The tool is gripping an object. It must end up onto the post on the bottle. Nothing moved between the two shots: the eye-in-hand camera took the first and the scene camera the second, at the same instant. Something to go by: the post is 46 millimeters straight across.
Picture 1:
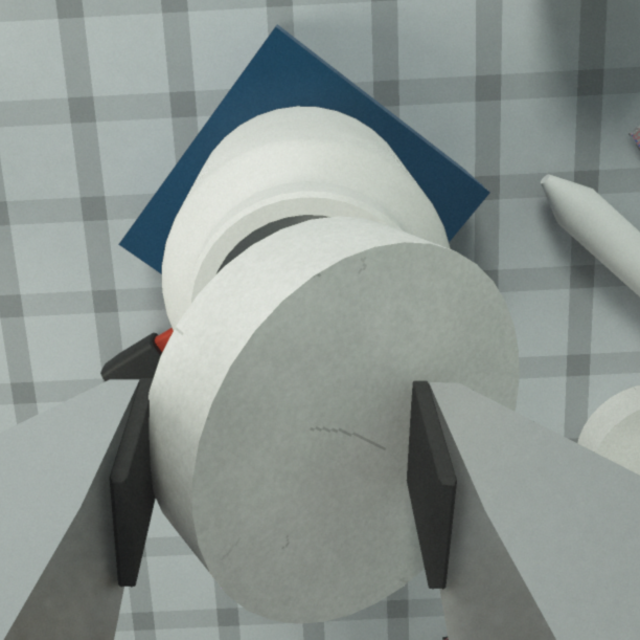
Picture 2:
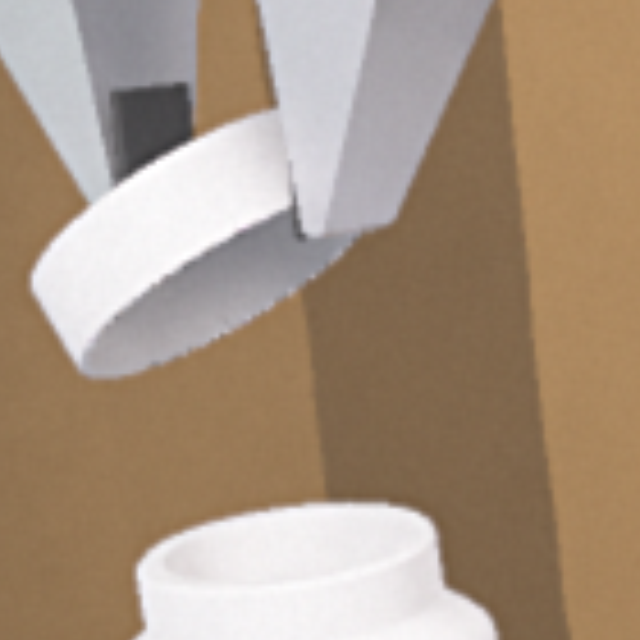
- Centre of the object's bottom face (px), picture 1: (314, 394)
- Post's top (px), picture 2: (285, 544)
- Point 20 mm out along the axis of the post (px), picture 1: (312, 356)
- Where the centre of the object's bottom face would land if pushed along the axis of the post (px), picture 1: (308, 297)
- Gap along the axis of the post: 0.040 m
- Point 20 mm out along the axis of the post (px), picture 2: (264, 414)
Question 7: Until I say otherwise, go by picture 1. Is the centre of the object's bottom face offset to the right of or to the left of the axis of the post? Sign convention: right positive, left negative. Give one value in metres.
0.000
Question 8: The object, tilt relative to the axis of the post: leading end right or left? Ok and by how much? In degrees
32° left
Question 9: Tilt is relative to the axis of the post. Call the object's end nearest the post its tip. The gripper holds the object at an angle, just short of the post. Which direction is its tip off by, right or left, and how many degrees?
Left, 32 degrees
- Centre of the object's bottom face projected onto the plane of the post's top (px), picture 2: (273, 550)
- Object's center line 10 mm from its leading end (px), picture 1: (358, 426)
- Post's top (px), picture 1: (309, 313)
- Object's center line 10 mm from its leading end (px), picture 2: (195, 225)
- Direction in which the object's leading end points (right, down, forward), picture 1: [-0.54, -0.25, 0.80]
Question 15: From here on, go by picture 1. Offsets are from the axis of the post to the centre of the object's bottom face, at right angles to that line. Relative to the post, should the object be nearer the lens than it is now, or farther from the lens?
Farther
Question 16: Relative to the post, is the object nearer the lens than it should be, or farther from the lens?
Nearer
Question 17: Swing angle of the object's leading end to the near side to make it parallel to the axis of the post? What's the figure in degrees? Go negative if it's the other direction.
-4
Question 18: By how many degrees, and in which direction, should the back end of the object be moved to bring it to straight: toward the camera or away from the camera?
4°, toward the camera
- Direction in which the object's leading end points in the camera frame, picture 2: [0.50, 0.86, 0.04]
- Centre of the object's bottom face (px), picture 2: (230, 285)
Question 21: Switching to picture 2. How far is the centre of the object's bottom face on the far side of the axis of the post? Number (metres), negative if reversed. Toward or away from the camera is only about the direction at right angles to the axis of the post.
-0.002
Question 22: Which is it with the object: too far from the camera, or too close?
Too close to the camera, 2 mm.
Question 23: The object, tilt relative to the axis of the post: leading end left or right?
Right
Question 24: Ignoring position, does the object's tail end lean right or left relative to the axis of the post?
Left
